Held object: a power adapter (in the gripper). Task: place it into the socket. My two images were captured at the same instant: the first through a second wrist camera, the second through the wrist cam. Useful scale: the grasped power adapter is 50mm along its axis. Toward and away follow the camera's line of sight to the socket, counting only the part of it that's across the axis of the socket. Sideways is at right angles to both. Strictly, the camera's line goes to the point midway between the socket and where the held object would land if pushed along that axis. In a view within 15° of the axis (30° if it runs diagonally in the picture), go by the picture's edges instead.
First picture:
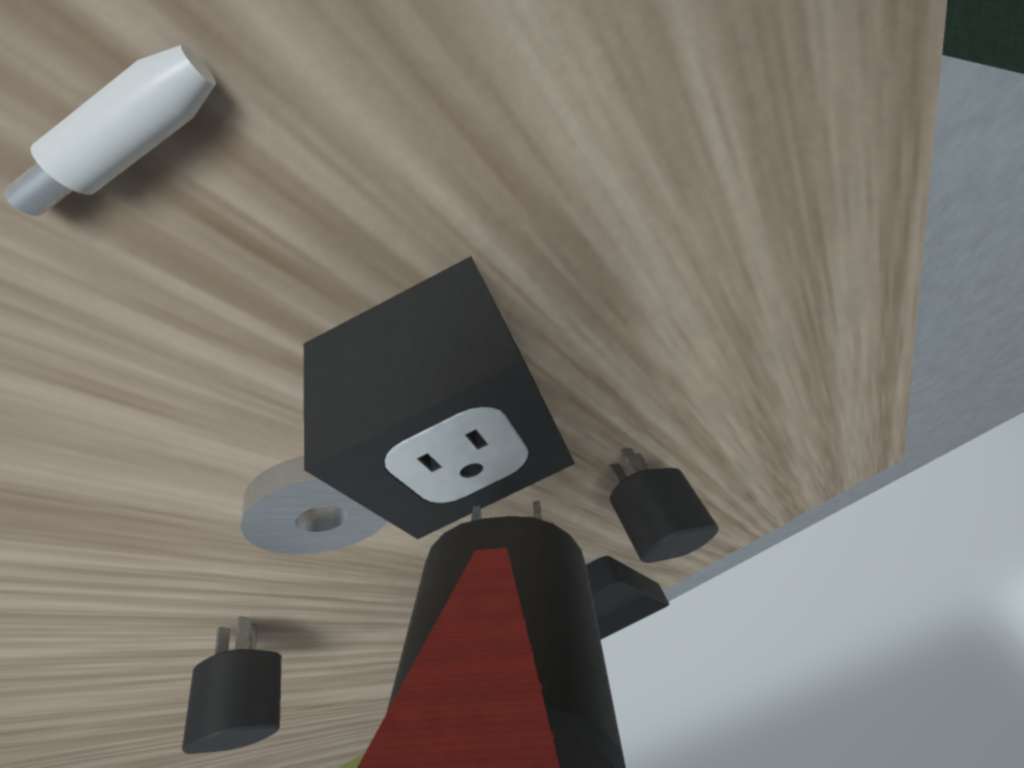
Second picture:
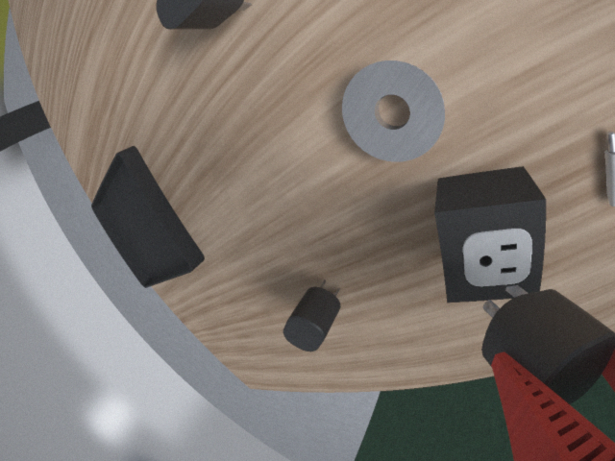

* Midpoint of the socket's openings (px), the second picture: [498, 260]

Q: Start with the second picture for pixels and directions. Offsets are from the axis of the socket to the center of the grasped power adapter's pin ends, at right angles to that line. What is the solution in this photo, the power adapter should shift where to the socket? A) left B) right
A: B
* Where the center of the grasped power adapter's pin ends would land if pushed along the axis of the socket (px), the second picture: [494, 270]
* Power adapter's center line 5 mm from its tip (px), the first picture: [510, 550]
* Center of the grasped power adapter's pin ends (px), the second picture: [498, 302]
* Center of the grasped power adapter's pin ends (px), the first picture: [511, 533]

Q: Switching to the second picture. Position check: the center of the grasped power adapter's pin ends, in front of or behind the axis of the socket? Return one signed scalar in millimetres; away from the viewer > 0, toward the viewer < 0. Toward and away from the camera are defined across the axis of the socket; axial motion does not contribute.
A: +5.2

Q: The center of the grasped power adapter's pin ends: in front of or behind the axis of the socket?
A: Behind
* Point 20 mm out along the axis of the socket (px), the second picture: [502, 289]

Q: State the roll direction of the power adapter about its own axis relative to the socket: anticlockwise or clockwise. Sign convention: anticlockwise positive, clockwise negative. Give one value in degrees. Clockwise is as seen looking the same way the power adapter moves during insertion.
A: -17

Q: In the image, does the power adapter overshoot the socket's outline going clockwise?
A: Yes.
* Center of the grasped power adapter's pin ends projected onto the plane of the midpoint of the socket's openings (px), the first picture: [484, 454]
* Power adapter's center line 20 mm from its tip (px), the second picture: [527, 328]
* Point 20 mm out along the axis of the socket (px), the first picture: [483, 534]
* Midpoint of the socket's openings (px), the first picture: [462, 460]

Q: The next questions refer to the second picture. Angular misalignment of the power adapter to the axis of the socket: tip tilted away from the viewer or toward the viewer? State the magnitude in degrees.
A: 4° away

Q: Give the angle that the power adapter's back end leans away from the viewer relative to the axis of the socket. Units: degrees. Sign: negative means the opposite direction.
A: -4
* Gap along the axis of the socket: 21.8 mm

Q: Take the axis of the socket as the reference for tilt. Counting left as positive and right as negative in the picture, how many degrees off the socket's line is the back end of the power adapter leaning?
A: -31°

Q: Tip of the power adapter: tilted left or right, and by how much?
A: Left by 31°

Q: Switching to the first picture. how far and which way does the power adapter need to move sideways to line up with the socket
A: 5.7 mm left

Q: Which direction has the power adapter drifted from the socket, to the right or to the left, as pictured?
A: It has drifted to the right.
